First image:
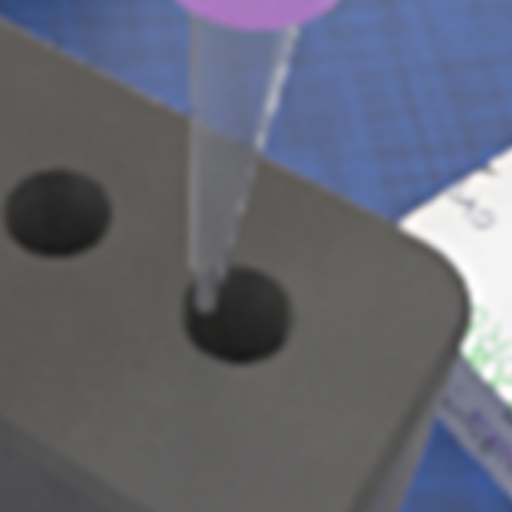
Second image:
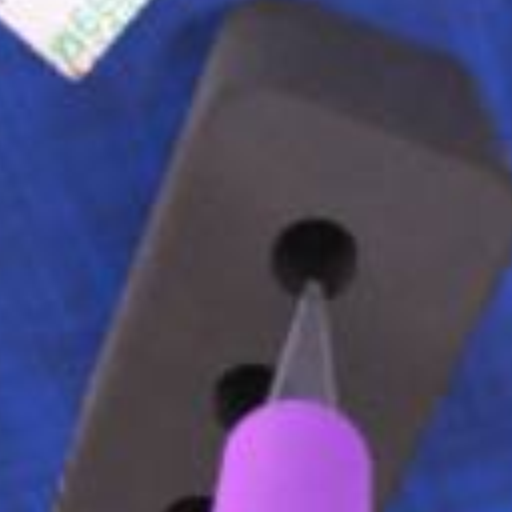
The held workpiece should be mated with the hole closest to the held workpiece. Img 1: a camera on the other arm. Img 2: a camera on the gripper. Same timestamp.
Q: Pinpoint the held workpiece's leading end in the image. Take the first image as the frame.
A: (203, 303)

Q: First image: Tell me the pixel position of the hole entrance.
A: (237, 314)

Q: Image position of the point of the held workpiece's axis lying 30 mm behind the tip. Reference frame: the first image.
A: (239, 47)

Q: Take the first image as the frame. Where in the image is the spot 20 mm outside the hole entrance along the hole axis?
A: (260, 165)

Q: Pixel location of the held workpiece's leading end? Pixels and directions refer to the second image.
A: (313, 287)

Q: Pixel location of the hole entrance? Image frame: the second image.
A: (314, 260)

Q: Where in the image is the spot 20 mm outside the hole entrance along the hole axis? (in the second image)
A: (316, 342)

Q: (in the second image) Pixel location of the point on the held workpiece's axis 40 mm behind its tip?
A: (295, 479)

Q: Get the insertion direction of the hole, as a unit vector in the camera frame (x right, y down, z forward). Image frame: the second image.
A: [0.03, -0.45, 0.89]

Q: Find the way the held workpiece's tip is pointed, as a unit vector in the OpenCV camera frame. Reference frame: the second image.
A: [0.07, -0.45, 0.89]

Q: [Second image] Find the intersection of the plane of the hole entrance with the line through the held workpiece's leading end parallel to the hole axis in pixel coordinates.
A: (313, 285)

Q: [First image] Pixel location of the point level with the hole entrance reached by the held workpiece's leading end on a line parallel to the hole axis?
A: (203, 306)

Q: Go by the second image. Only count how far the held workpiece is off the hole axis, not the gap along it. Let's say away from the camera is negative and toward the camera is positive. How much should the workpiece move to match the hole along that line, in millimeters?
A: +3 mm

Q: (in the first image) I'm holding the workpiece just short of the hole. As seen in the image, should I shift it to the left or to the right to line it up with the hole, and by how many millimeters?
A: To the right, 3 mm

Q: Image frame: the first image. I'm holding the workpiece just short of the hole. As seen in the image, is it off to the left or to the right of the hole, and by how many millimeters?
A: To the left, 3 mm
